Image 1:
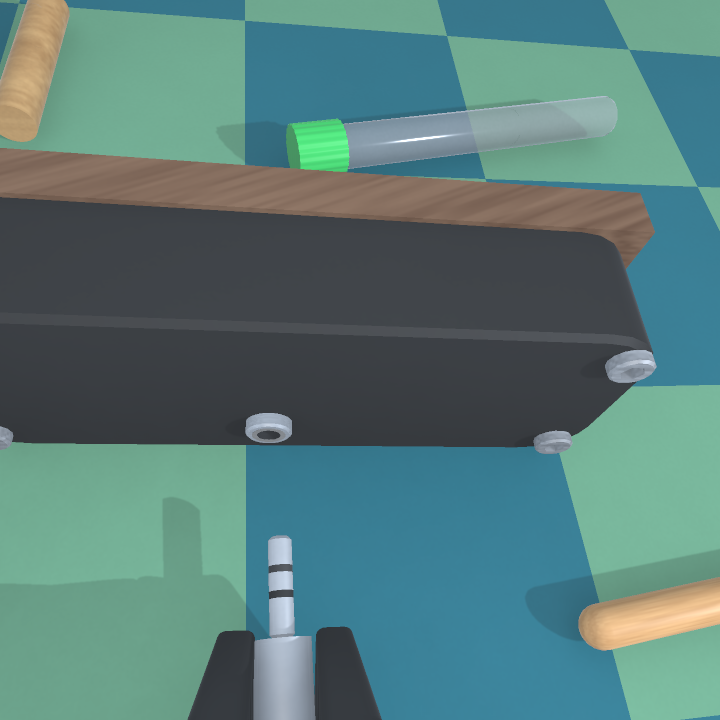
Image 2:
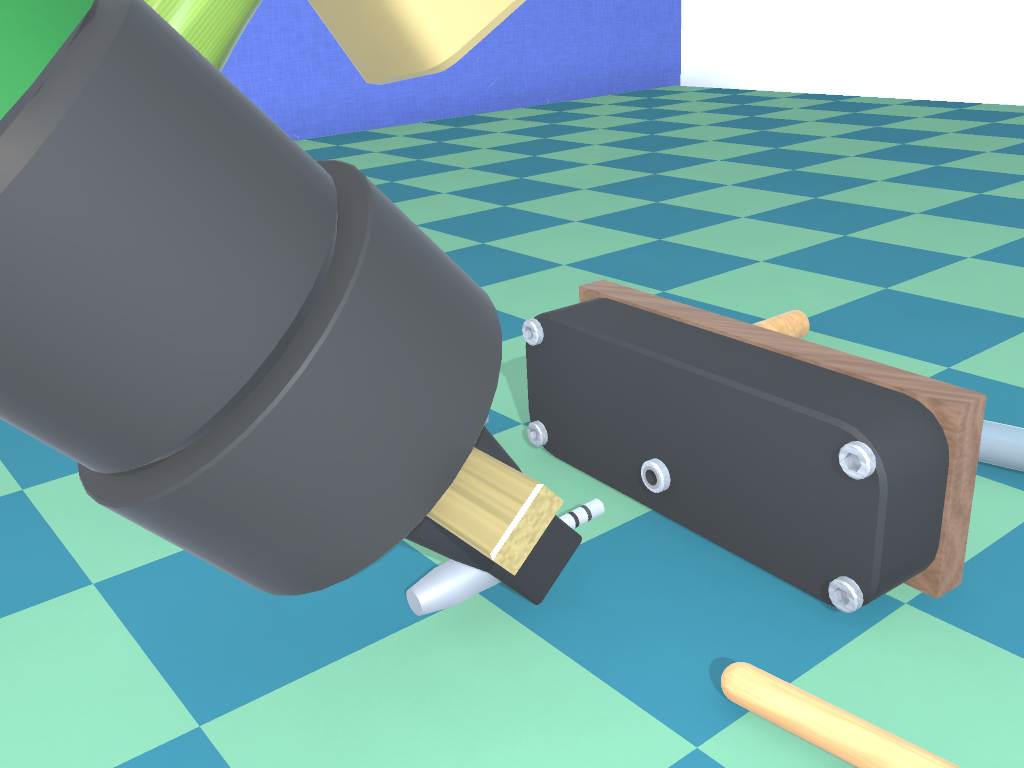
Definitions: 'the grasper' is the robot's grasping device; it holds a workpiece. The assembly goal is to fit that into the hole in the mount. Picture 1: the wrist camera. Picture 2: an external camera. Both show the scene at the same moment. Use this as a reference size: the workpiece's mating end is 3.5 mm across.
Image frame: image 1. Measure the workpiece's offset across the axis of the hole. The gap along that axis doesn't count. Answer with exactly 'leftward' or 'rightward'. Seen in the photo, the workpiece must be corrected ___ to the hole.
leftward
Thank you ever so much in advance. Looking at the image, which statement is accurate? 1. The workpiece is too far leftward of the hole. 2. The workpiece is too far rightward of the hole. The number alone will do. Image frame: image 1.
2
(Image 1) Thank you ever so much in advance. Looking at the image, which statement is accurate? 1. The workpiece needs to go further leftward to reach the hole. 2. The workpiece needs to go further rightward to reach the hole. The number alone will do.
1
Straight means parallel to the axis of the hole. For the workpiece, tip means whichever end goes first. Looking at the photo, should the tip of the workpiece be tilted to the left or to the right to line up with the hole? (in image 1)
To the right.
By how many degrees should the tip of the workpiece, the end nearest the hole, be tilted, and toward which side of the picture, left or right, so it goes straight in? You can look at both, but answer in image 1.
3° to the right
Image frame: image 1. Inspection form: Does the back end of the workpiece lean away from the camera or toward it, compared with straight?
The back end leans 3° away from the camera.
